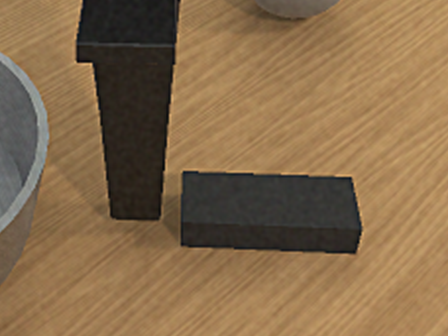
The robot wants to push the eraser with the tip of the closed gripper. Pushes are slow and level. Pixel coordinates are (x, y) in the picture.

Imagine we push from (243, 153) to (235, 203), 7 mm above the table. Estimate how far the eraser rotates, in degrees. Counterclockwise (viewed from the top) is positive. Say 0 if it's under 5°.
13
